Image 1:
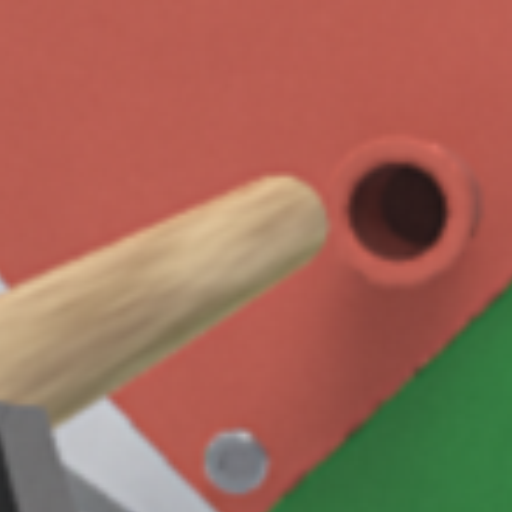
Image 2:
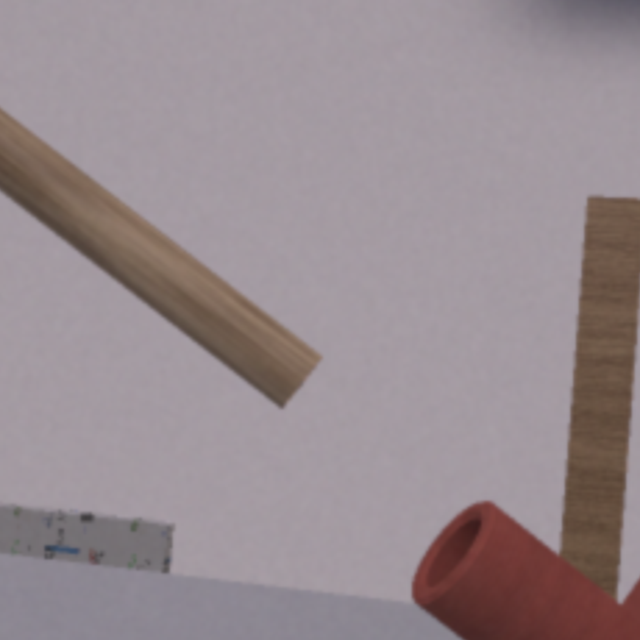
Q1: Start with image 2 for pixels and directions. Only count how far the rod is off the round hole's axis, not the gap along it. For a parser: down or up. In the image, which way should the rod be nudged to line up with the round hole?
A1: down
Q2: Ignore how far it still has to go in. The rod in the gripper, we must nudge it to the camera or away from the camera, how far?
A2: To the camera, 4.9 mm.
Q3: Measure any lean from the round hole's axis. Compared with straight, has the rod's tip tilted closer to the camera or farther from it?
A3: Closer to the camera.
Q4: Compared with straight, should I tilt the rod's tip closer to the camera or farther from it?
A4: Farther from the camera.
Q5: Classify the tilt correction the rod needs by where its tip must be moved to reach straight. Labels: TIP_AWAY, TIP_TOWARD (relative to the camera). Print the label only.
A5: TIP_AWAY
